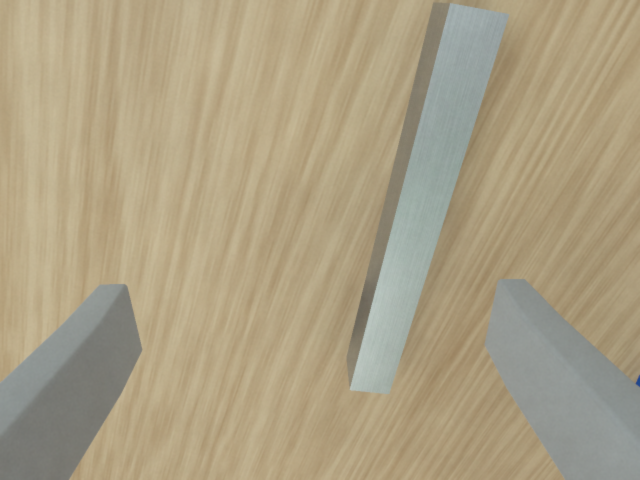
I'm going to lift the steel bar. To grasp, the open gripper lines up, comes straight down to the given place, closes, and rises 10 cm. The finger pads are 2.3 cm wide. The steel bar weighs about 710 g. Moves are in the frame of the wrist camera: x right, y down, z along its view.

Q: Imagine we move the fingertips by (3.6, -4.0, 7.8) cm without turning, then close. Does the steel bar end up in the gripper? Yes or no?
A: Yes

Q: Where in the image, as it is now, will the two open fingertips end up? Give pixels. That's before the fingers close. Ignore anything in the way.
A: (289, 197) and (507, 194)

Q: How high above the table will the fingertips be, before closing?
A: 1.0 cm

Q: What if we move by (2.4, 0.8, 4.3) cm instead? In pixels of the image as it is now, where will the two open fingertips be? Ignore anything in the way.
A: (250, 319) and (513, 315)

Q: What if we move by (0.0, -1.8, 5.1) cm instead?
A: (189, 248) and (441, 245)

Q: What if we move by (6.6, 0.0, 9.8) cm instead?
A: (353, 284) and (551, 281)
